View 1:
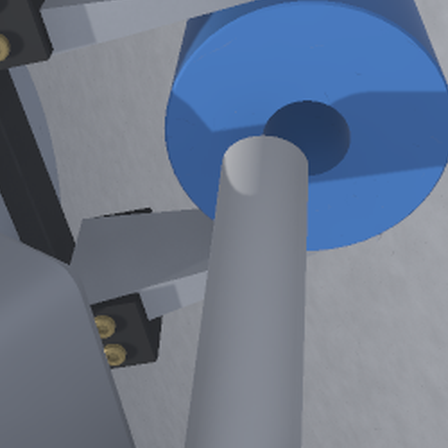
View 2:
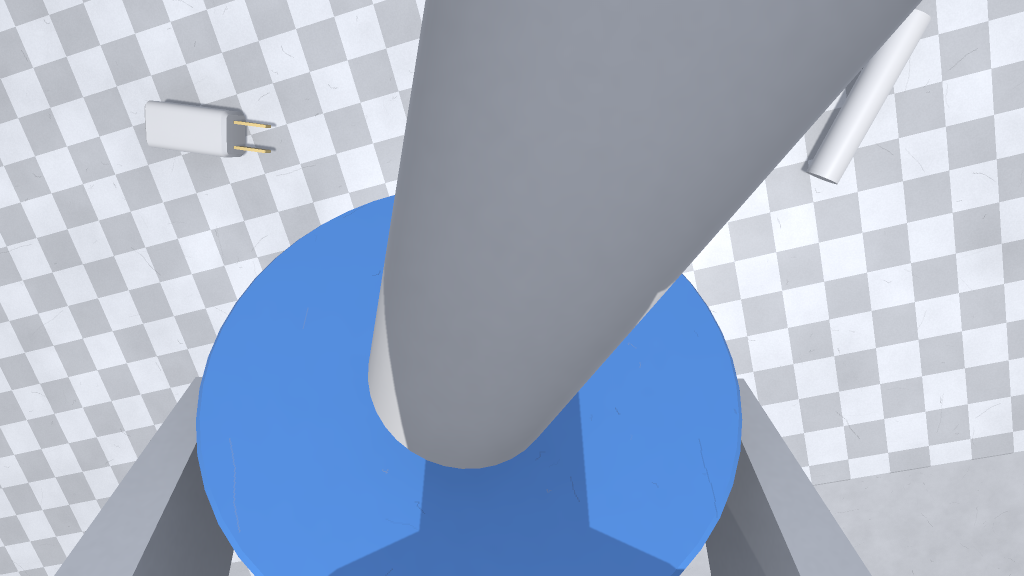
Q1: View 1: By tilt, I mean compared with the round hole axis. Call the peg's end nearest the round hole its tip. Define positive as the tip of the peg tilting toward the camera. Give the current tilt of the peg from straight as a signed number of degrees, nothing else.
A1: 13
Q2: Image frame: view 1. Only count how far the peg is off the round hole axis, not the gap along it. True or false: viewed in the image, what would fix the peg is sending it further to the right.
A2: True
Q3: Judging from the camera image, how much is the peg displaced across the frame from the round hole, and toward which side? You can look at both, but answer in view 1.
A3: 7.7 mm toward the left
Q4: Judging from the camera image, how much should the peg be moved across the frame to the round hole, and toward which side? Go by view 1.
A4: 7.7 mm toward the right
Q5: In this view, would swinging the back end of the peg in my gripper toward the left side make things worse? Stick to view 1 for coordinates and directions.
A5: Yes
